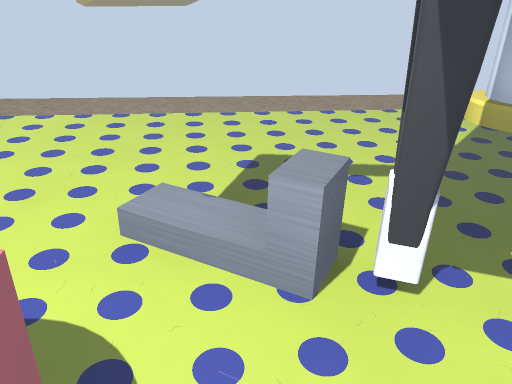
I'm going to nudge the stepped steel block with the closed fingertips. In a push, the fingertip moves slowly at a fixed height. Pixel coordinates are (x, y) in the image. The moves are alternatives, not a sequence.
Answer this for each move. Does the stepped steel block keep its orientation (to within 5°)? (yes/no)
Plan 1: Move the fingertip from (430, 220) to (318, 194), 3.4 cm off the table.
yes
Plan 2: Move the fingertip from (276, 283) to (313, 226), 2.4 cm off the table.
no
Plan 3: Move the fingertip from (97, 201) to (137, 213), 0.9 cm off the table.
yes
